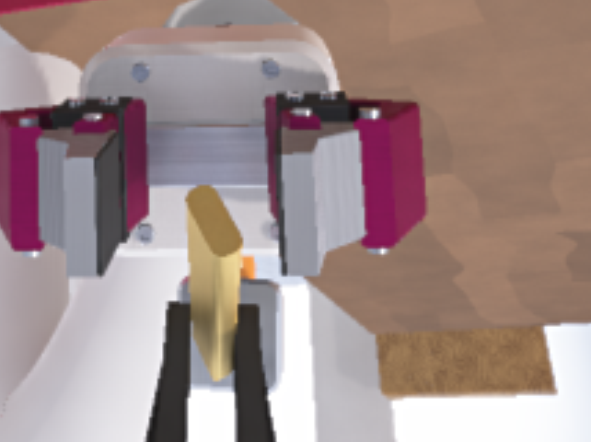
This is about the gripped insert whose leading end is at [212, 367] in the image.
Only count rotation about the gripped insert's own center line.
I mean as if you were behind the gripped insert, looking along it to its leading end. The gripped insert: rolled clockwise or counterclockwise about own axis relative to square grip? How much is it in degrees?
28° counterclockwise
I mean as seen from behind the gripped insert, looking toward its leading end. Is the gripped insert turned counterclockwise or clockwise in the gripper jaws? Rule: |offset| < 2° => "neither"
counterclockwise
